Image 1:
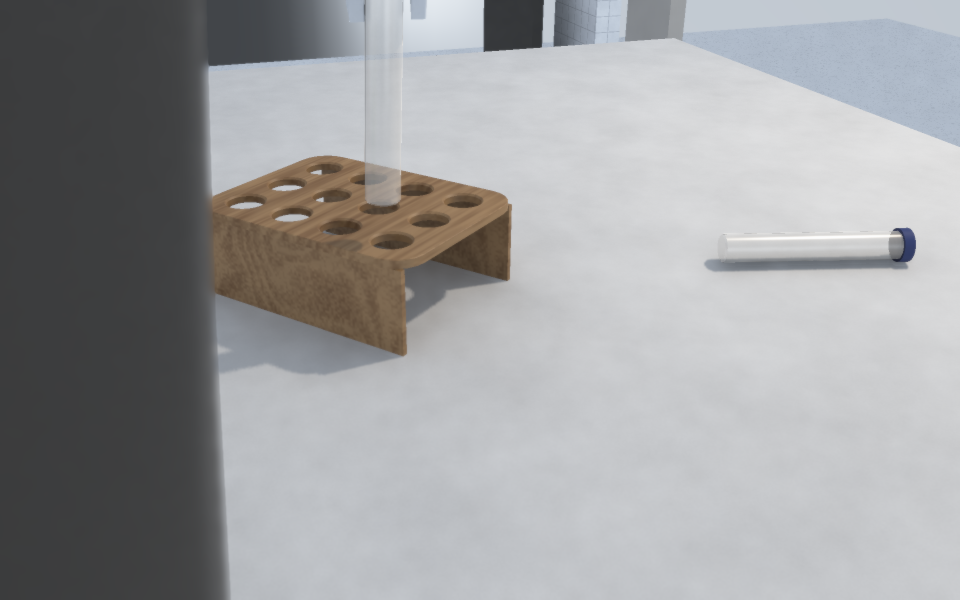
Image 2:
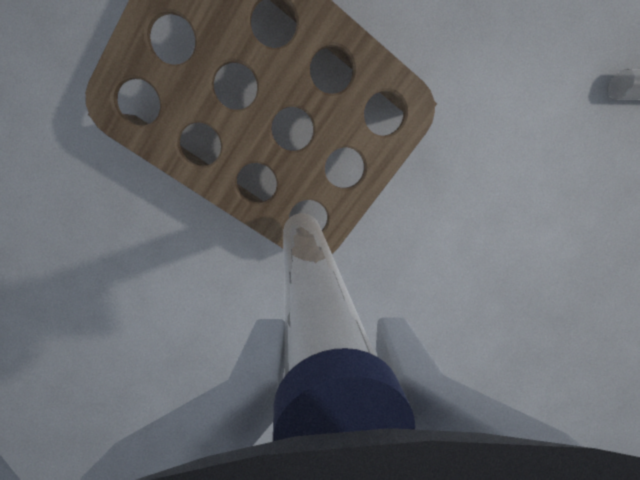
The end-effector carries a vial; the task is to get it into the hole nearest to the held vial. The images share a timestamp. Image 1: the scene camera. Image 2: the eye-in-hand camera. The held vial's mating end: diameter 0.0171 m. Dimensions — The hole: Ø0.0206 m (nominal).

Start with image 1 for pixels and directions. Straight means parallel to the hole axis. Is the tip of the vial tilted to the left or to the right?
The tip is tilted to the left.
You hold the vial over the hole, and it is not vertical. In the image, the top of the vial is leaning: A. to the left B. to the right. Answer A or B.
B
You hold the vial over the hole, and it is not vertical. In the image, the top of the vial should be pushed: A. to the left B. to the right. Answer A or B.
A
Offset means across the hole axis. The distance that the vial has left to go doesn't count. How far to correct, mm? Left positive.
-3.7 mm
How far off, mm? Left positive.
3.7 mm
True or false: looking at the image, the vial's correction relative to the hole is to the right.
True
